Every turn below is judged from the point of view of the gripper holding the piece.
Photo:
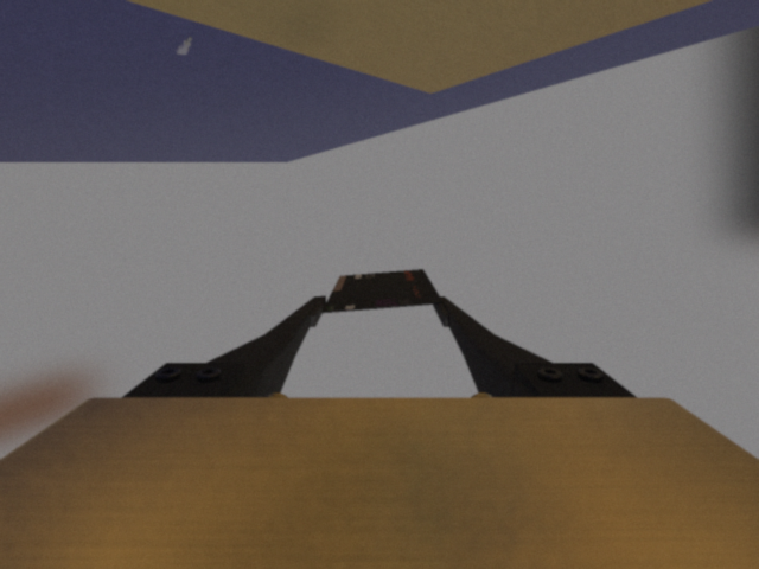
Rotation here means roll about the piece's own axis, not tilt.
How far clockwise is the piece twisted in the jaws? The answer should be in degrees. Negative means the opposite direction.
-5
